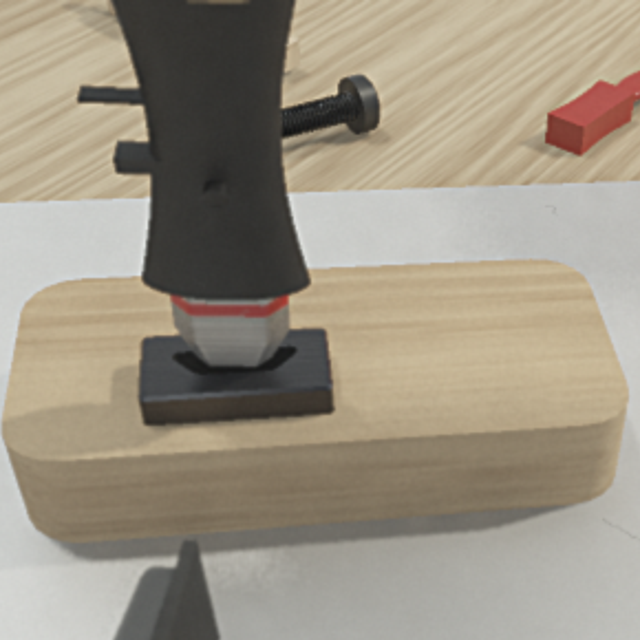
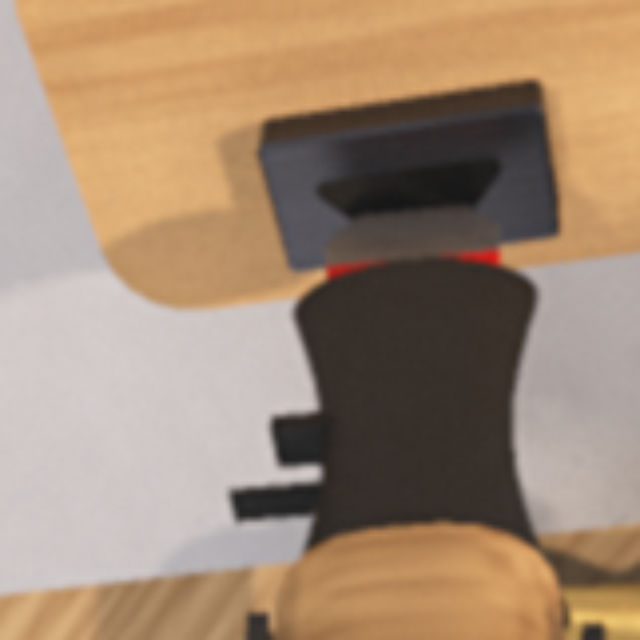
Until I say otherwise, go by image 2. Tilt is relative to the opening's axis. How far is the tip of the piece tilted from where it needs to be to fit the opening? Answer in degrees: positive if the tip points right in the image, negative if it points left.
-2°
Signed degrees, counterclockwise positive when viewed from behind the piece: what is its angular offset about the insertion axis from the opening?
-4
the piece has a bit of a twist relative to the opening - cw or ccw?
cw
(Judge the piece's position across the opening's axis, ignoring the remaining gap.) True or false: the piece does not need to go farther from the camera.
True
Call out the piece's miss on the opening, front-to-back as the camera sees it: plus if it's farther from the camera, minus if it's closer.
+1.8 mm
